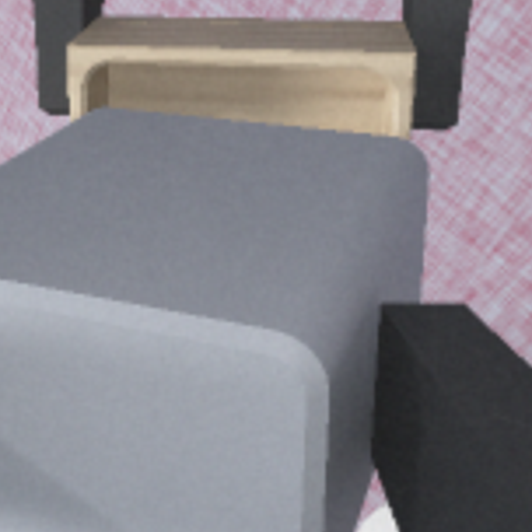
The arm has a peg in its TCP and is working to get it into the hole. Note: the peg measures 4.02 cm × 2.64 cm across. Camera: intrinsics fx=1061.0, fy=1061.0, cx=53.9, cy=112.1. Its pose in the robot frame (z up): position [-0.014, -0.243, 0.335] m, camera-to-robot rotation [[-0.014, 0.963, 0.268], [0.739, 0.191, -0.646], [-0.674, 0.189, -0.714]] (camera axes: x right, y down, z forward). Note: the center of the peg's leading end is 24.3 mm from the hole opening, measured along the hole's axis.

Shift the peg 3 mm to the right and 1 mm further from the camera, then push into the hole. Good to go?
Not yet. That move goes the wrong way. Tilt the peg's back end 12° to the right and 3° nearer to the camera, pivoting on its leading end. Move the peg 3 mm to the left and 1 mm further from the camera. Then push it straight in.

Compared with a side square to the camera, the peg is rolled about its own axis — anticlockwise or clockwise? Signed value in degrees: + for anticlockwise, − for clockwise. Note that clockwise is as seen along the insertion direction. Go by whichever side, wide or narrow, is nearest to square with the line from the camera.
35

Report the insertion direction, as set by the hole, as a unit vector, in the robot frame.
[0.00, -0.48, -0.88]

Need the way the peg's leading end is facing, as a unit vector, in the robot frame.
[-0.01, -0.28, -0.96]

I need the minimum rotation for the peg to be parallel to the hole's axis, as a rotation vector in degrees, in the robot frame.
[-13, -1, 0]
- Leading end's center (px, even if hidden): (242,228)
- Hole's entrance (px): (233,164)
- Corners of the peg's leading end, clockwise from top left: (91,112), (420,146), (406,354), (94,296)
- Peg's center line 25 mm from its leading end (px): (166,318)
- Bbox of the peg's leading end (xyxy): [91, 112, 420, 354]
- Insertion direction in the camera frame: [0.23, -0.26, 0.94]
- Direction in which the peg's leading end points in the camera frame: [0.44, -0.25, 0.86]
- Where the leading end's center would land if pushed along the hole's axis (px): (254,164)
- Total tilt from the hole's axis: 13°
